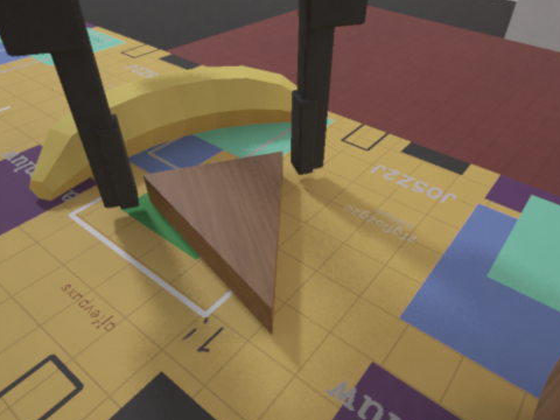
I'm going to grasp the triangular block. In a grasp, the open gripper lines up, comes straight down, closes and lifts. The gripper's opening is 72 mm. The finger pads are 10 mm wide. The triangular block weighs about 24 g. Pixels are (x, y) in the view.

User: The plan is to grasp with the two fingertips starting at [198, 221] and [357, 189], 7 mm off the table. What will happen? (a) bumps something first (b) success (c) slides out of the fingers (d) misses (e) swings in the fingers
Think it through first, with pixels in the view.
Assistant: Way in: a finger hits the triangular block at [196, 216].
Answer: a
